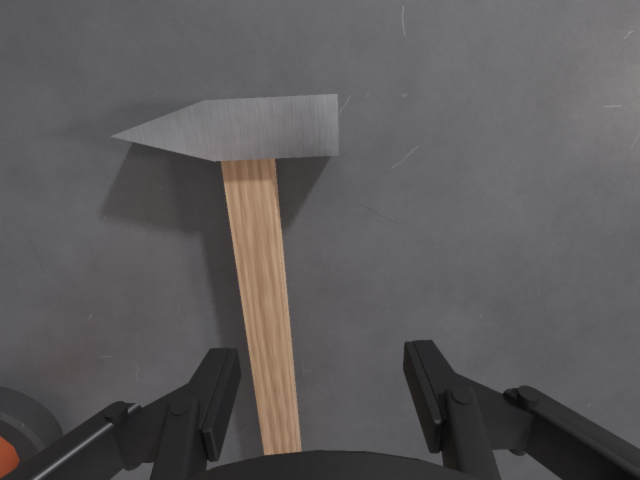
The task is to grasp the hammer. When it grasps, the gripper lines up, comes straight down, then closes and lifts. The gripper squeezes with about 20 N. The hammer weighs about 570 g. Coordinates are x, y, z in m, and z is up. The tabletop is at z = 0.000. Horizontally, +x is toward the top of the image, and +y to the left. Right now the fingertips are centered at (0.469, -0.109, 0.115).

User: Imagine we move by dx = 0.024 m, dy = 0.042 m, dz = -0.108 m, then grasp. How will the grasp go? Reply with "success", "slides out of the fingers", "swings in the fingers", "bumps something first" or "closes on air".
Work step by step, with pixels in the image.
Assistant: Open fingertips: (198, 192) and (286, 188)
Their height above the table: 0.008 m
Way in: clear.
The fingers overlap it by 0.013 m from their tips.
Width at the pads: 0.024 m
Once gripped, the pads press on it head-on.
Weight: about 570 g
Center of mass: (254, 164), 0.015 m horizontally from the middle of where it's gripped
The pads can hold that.
Answer: success

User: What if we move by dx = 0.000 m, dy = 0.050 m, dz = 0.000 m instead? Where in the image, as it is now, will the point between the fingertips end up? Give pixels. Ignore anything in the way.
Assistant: (155, 359)

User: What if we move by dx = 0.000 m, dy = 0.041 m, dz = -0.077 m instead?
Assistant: (237, 253)

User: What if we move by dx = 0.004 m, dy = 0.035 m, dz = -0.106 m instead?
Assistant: (258, 225)
